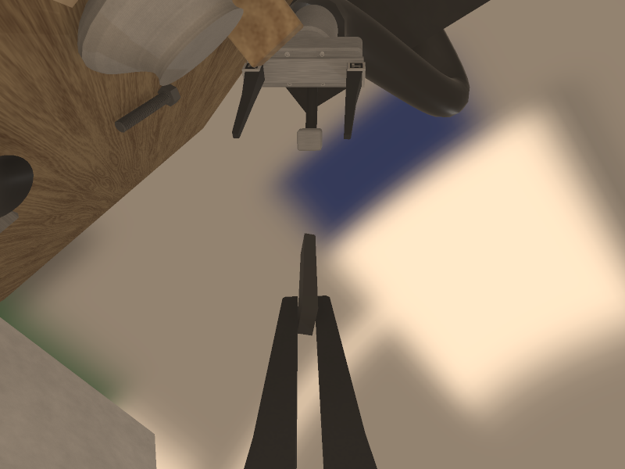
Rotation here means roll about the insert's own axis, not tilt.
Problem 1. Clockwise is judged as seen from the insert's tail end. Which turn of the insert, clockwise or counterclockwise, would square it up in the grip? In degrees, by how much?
11° counterclockwise
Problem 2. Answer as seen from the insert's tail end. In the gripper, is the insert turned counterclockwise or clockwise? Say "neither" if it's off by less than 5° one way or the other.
clockwise
